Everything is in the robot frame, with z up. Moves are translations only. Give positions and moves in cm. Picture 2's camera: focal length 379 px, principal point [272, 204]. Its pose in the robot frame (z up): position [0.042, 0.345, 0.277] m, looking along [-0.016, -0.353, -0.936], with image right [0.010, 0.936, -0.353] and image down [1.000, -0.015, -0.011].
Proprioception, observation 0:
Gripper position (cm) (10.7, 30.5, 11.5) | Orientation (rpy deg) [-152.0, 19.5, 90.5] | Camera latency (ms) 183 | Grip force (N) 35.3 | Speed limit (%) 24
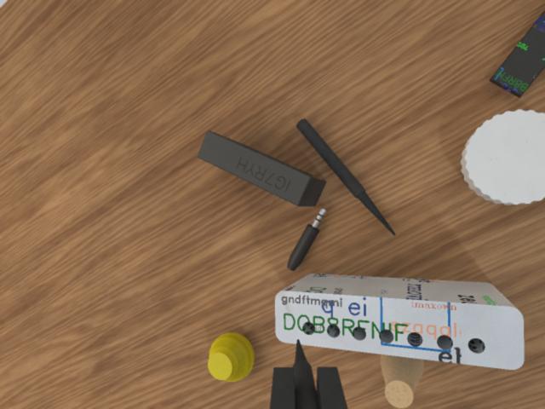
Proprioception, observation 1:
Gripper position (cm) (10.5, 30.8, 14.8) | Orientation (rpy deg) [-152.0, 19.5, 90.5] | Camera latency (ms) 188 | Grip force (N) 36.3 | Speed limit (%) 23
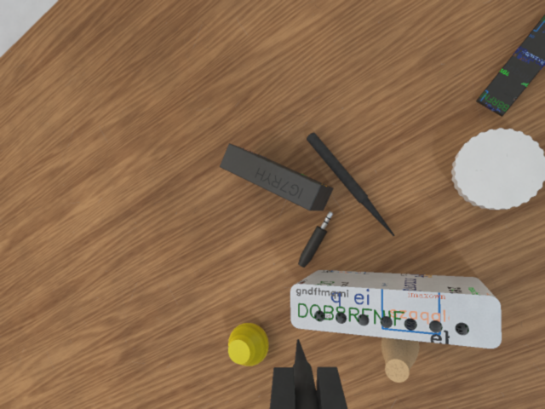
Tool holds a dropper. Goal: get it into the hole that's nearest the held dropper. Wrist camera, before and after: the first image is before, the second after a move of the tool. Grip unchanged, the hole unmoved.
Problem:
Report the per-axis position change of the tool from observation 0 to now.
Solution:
(-0.2, 0.3, 3.3)

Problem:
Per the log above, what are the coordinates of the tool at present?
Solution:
(10.5, 30.8, 14.8)

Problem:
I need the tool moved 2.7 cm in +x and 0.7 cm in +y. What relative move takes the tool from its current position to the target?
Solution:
(2.7, 0.7, 0.0)

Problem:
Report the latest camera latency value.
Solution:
188 ms
